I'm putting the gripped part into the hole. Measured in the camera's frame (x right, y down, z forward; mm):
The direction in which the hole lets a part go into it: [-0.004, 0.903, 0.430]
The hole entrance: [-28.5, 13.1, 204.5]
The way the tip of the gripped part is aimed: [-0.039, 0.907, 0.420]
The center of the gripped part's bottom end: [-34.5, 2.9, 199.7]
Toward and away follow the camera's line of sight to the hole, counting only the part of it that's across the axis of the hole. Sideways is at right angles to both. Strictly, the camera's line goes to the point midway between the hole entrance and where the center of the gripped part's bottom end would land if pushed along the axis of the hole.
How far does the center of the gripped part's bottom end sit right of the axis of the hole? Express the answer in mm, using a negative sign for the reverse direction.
-6.0
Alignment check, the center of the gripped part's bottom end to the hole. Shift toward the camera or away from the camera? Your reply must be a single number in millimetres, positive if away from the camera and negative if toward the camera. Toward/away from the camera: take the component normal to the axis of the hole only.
-1.1
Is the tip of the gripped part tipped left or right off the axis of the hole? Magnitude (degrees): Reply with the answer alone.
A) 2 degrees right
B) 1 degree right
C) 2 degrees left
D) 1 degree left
C
